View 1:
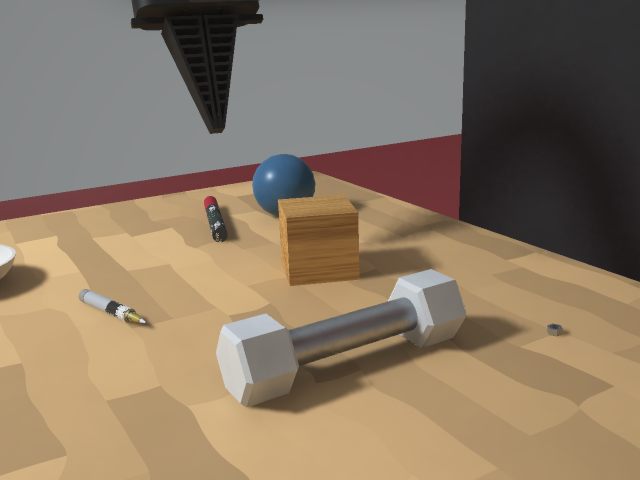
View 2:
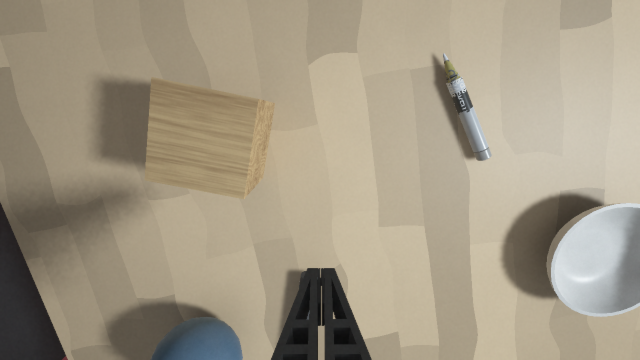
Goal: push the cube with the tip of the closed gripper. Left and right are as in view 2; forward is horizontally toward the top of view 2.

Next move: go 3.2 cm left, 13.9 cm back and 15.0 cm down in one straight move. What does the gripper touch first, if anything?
The marker
